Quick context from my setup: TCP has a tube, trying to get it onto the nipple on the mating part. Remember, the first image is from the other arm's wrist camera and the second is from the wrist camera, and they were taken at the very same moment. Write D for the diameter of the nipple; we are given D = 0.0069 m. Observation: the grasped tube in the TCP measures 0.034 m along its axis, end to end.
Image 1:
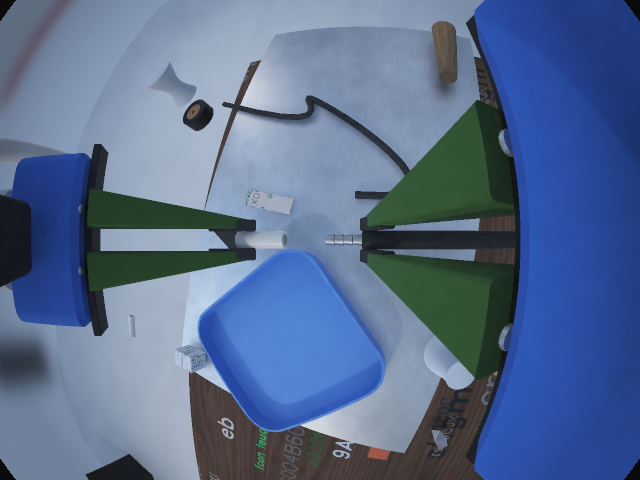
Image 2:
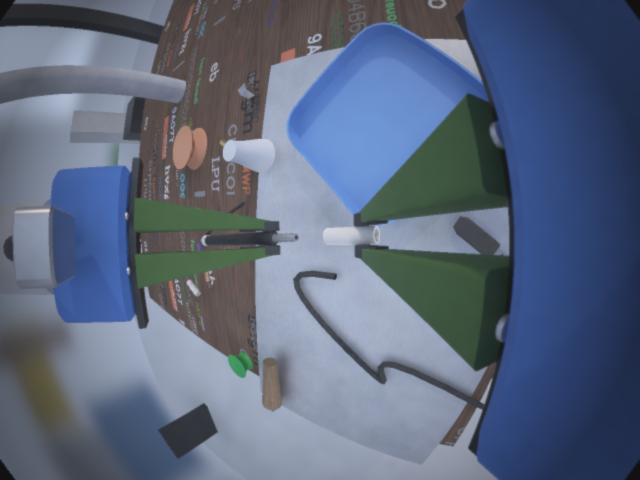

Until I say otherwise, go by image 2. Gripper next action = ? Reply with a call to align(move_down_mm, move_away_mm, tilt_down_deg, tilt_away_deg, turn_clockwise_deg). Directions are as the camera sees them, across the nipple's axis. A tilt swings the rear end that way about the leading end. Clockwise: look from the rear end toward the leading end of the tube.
align(-0.1, 0.0, 0, 0, 0)
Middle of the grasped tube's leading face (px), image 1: [285, 239]
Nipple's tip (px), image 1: [326, 240]
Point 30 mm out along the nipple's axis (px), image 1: [279, 240]
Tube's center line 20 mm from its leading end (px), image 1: [257, 239]
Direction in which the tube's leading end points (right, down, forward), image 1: [0.97, 0.00, -0.23]
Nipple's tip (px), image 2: [296, 237]
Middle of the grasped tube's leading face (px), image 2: [327, 236]
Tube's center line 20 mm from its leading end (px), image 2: [355, 235]
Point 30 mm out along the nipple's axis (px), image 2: [332, 236]
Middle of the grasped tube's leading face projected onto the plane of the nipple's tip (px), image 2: [296, 237]
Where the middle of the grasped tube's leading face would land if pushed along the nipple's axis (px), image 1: [326, 239]
